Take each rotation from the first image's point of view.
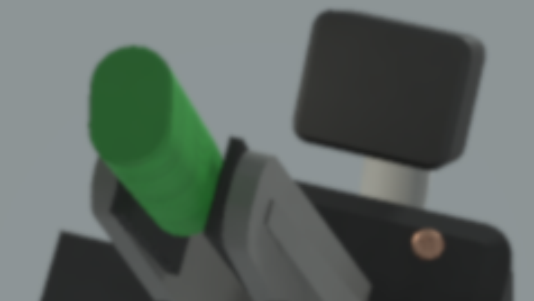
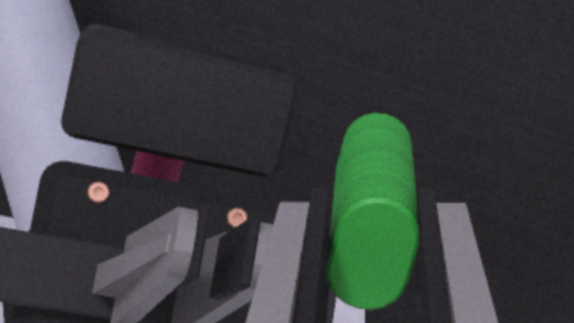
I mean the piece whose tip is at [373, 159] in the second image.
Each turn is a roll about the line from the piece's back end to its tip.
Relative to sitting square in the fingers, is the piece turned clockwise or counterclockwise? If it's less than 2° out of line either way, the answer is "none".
Counterclockwise

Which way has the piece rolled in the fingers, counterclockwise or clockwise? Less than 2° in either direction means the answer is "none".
Counterclockwise
